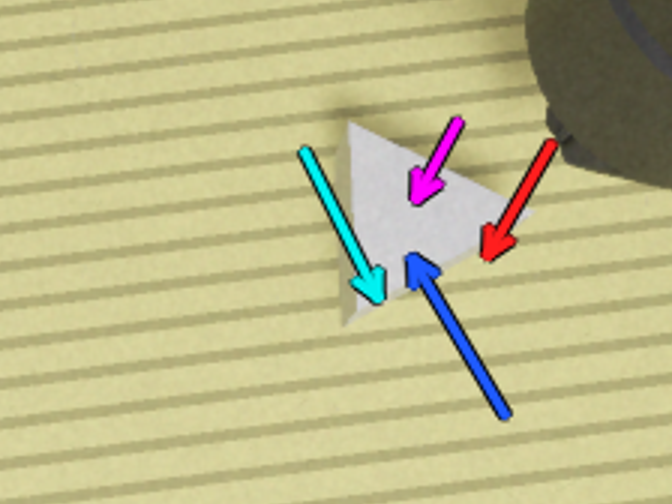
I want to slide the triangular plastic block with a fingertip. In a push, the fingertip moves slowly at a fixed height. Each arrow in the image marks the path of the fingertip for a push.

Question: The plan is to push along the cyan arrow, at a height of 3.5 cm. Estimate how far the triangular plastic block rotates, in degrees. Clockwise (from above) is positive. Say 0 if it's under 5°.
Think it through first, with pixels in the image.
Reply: The push goes from (304, 151) to (377, 297).
In the image, it goes mostly down.
The center of mass is at (402, 227). Projected to the push's height, it's at (411, 216).
The push's line passes left of the center of mass.
Pushing down, left of the center of mass, turns it counterclockwise.
Answer: -20
